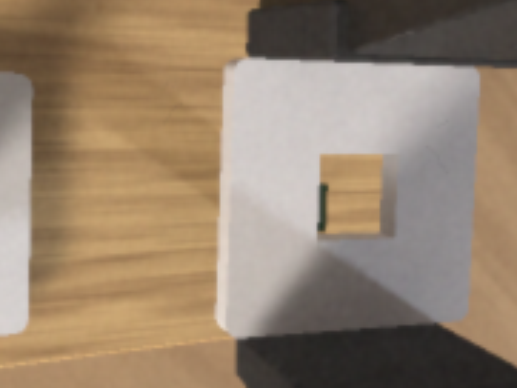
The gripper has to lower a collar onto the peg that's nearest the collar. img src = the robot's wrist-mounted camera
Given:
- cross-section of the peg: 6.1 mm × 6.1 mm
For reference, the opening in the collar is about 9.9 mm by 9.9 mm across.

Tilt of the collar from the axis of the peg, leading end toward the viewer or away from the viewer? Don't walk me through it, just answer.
Away
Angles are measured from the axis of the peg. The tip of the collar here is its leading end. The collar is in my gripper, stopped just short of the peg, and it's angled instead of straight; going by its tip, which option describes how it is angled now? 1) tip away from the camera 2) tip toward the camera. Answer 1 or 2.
1
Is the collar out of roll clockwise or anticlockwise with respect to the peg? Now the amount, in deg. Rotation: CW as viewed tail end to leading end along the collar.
0°
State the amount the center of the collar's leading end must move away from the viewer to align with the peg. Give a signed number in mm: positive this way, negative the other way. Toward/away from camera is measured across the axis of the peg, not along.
-1.4
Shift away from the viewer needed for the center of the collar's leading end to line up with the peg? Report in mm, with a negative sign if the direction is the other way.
-1.4
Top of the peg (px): (305, 209)
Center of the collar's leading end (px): (343, 192)
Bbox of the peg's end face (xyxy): [283, 184, 328, 235]
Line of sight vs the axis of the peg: 32°
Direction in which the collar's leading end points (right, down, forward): [-0.35, -0.07, 0.93]
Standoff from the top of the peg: 4.8 mm
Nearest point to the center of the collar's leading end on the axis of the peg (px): (325, 216)
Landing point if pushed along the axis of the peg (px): (323, 186)
